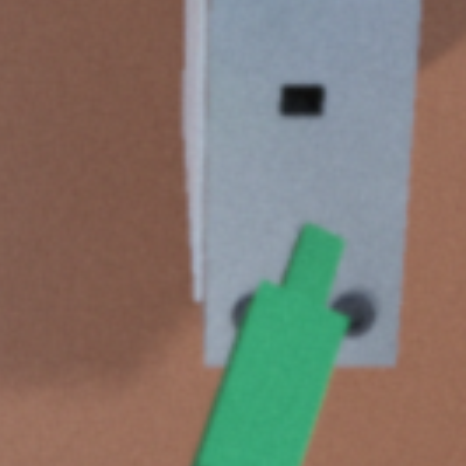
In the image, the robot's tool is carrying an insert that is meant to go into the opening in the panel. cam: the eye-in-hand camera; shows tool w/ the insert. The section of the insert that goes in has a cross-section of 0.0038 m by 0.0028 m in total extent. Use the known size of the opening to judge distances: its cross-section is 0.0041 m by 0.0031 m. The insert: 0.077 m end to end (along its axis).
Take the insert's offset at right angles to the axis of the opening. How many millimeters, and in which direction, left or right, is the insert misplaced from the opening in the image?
1.0 mm, left
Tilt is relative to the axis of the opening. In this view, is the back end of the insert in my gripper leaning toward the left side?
Yes
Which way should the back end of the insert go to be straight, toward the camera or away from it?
Toward the camera, by 6°.
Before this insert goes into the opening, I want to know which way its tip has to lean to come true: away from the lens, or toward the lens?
Away from the lens
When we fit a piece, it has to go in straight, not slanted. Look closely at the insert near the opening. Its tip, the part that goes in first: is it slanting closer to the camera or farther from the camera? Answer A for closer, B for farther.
A
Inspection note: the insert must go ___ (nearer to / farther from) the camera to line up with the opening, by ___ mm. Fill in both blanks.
Nearer to, 3.4 mm
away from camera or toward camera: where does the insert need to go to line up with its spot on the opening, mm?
toward camera, 3.4 mm
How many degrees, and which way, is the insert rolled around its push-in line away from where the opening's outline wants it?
22° clockwise.
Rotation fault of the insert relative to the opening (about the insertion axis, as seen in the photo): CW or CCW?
CW
